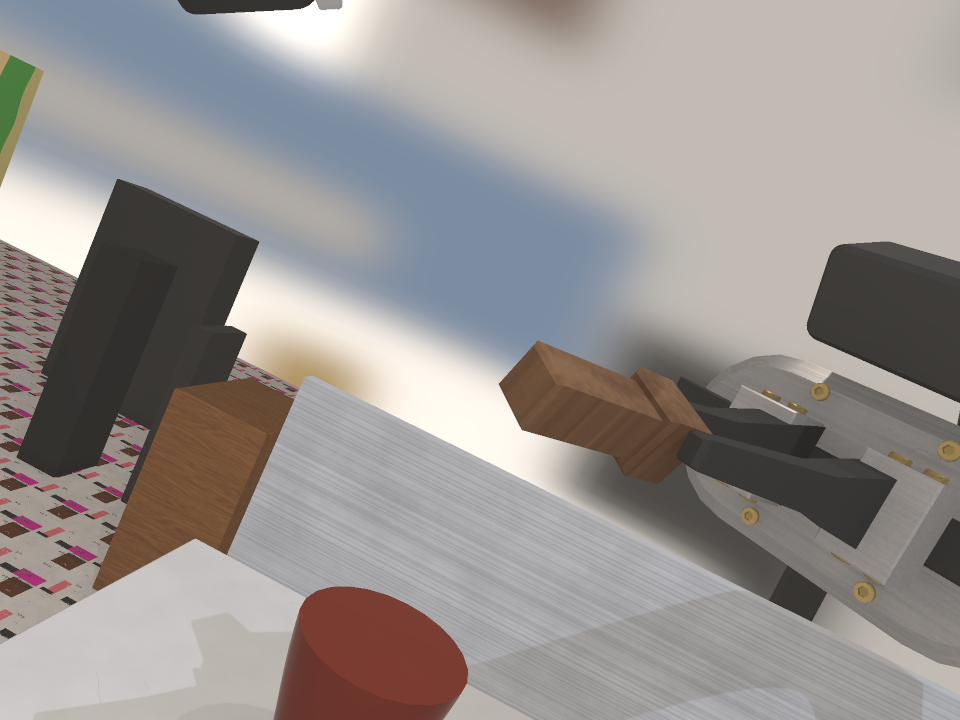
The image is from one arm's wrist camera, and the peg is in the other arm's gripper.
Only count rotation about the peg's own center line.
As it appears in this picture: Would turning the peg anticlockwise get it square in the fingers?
yes
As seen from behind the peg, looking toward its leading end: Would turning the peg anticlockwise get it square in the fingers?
no
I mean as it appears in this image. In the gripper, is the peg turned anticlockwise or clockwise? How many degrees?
21 deg clockwise
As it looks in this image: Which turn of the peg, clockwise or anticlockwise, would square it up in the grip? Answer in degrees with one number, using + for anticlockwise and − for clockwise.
21
